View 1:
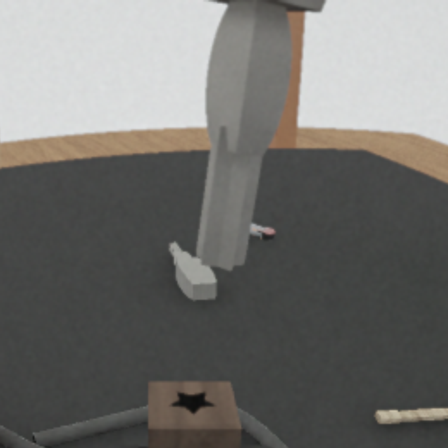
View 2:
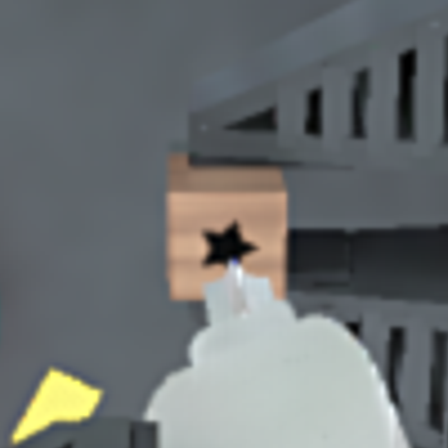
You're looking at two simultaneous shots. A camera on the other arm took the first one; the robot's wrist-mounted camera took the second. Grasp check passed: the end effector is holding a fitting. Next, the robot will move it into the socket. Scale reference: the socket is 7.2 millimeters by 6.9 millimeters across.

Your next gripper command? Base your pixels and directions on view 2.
Tilt the fitting's back end 2 degrees left and 6 degrees away from the camera, pivoting on its tip. Twist it 23 degrees clockwise, as seen from its back end. Move the fitting 3 mm away from the camera. Then guide it straight in.
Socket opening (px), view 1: (192, 401)
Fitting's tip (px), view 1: (218, 262)
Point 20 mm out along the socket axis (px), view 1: (196, 273)
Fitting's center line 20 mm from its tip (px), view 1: (241, 115)
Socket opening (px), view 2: (227, 248)
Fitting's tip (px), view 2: (235, 291)
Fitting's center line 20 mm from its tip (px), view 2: (250, 347)
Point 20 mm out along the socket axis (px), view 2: (234, 311)
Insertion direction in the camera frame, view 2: [0.00, -0.41, 0.91]
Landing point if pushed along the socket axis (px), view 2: (227, 224)
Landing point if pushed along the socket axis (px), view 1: (211, 402)
